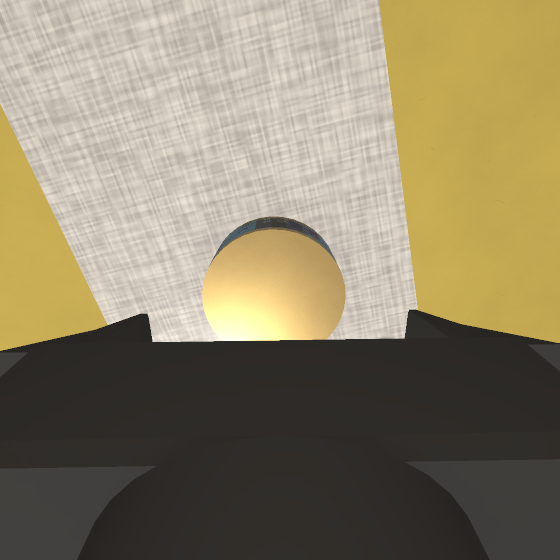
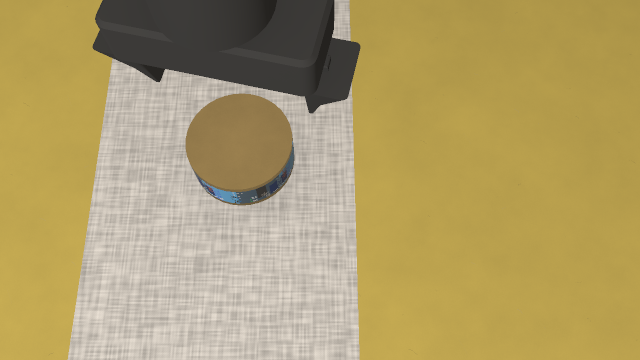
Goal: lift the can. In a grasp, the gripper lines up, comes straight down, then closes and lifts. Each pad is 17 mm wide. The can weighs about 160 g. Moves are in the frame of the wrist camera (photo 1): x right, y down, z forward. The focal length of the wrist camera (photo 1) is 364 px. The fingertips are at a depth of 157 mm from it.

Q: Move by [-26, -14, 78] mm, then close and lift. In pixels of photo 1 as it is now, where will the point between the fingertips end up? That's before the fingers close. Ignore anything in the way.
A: [239, 291]

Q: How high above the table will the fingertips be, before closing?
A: 16 mm

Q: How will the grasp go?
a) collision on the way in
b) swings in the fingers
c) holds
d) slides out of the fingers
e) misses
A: a
